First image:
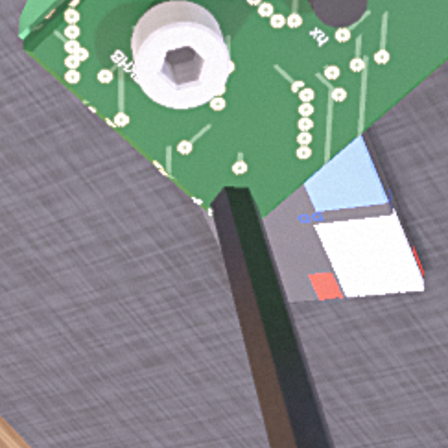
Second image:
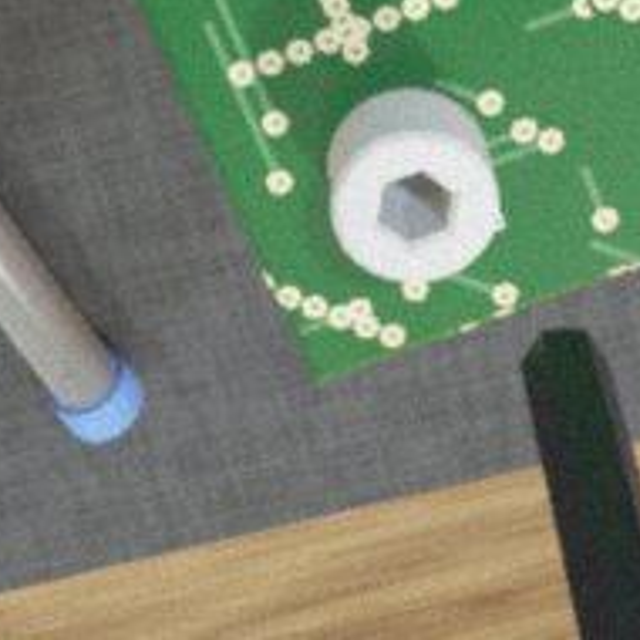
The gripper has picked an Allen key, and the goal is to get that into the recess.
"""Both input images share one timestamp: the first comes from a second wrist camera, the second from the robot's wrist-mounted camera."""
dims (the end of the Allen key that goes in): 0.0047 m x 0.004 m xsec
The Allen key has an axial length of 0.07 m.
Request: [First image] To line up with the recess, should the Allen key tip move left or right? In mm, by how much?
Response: Left, 1.3 mm
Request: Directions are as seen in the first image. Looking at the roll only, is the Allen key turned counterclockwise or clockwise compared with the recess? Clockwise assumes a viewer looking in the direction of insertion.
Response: Clockwise
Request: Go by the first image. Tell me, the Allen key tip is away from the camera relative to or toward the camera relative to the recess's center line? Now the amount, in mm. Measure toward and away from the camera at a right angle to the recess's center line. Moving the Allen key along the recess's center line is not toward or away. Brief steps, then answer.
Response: The first image: tip at [233, 203], recess at [183, 67]
The second image: tip at [562, 359], recess at [415, 210]
Let g be the gap along the axis, d the offset away from the first image's camera, and s the offset to the right in the first image
s ≈ 1.3 mm
In the first image it looks 13.7 mm out along the axis: 0.44 g + 0.9 d - 0.01 s = 13.7
In the second image it looks 6.6 mm across the axis (right is positive): 0.96 d + 0.28 s = 6.6
Solving: g = 17.9 mm, d = 6.5 mm
Final answer: Away, 6.5 mm
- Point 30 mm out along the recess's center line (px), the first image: [222, 219]
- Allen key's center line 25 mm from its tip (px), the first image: [284, 384]
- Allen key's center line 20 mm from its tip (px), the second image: [624, 602]
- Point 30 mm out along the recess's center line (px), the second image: [458, 502]
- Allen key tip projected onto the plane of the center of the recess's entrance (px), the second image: [522, 203]
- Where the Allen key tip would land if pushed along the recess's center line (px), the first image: [208, 115]
